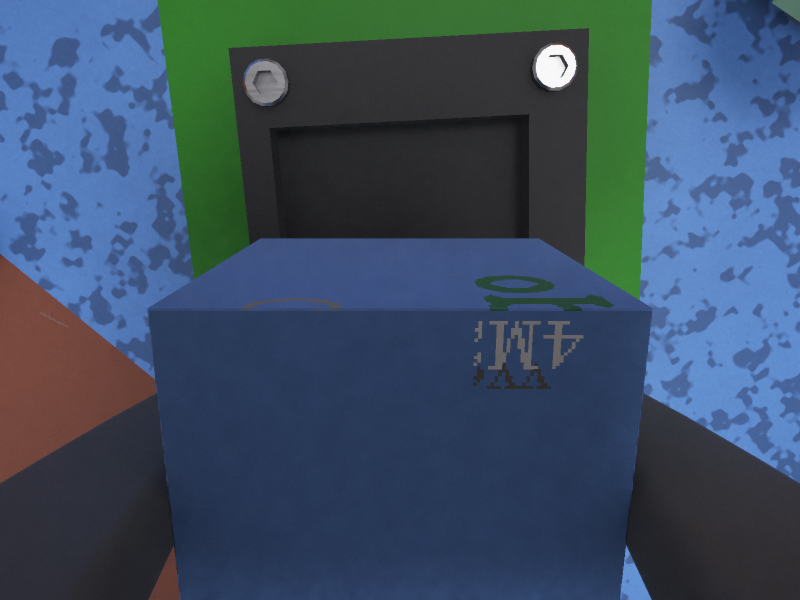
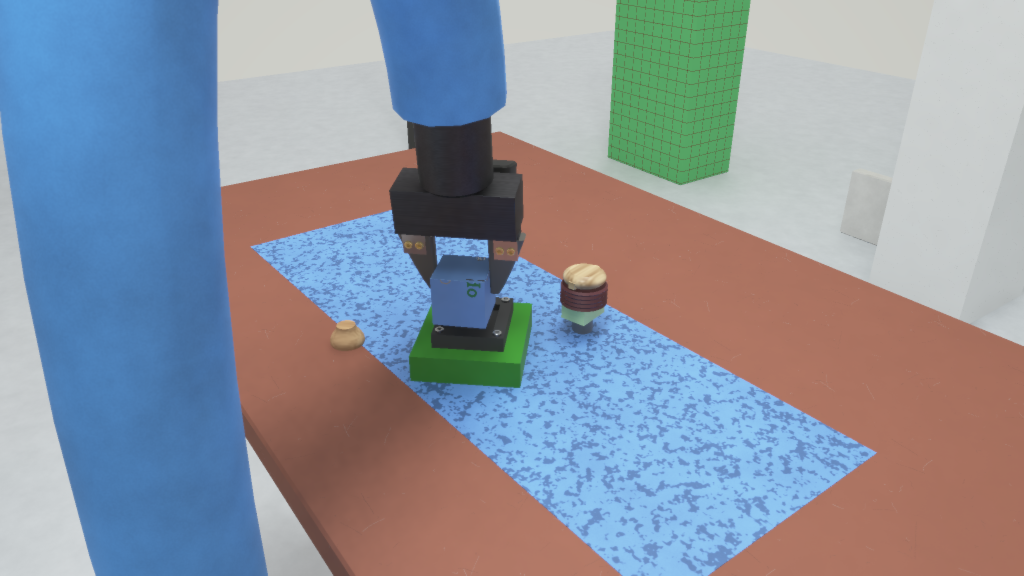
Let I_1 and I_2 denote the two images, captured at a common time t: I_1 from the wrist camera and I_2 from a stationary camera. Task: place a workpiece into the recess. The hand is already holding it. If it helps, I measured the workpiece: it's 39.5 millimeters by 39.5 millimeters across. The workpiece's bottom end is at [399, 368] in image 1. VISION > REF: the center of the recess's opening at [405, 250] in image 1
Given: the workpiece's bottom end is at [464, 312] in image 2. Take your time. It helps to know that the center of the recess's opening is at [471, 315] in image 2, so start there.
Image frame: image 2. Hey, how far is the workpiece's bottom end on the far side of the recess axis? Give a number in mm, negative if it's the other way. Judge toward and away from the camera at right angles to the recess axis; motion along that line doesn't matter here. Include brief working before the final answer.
Leading end at [464, 312], recess at [471, 315]
Gap along the axis ≈ 11.2 mm
Pushed straight in, it lands at [465, 325]
Its miss has a component of 10.2 px to the near side
Scale that way ≈ 0.65 px/mm
Offset = 10.2 / 0.65 = 15.7 mm
=> -15.7

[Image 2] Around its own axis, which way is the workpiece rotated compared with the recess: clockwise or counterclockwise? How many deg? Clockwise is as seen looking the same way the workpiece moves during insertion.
Clockwise, 3°

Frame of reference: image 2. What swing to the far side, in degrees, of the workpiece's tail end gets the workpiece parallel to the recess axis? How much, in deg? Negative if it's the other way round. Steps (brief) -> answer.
Leading end at [464, 312]
30 mm back along its center line: [463, 277]
If it were straight, that would be at [463, 277]
The difference has a component of 0.5 px to the near side
At about 0.61 px/mm, that's 0.5 / 0.61 = 0.8 mm
Its tail end leans asin(0.8 / 30) = 2° that way, so its leading end points to the far side
=> 2
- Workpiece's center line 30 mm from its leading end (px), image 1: [400, 477]
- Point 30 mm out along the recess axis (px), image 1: [407, 285]
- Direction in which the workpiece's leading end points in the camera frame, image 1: [0.00, -0.25, 0.97]
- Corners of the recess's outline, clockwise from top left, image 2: [450, 301], [500, 304], [493, 330], [440, 327]
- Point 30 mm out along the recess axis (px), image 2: [470, 281]
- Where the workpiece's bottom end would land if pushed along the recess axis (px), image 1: [399, 346]
